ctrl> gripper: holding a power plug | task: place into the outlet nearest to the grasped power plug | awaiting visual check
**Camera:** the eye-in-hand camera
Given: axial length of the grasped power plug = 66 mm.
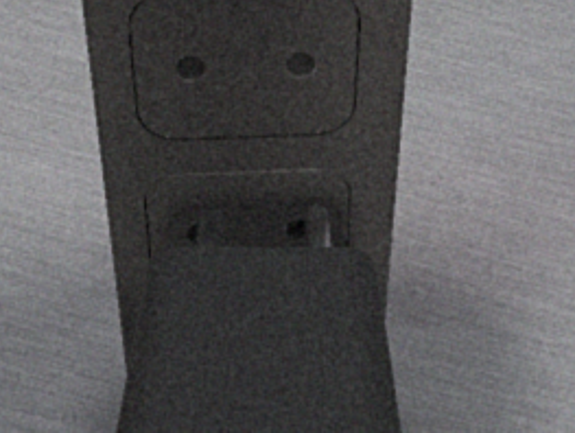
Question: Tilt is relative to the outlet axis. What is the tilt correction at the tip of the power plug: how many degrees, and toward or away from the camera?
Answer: 4° toward the camera
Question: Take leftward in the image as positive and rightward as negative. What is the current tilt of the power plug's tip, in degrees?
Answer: -3°
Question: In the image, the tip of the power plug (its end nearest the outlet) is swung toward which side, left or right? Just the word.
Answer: right
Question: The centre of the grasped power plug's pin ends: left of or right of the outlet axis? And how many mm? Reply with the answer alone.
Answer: 2.9 mm right
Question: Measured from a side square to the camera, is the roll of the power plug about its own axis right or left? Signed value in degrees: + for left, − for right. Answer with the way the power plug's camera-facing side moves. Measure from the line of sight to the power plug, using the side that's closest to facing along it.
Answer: 1
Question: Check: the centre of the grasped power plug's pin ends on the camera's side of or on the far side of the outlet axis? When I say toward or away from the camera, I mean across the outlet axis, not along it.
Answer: camera's side
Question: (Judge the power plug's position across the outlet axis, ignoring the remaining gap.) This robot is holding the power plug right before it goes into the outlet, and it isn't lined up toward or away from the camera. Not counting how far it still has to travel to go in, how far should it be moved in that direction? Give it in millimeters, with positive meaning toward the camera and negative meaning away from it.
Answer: -9.5 mm
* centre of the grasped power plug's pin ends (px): (264, 212)
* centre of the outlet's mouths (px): (249, 232)
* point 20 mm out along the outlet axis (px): (251, 325)
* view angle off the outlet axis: 47°
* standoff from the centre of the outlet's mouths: 4.3 mm
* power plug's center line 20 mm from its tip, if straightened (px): (268, 307)
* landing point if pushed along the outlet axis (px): (263, 195)
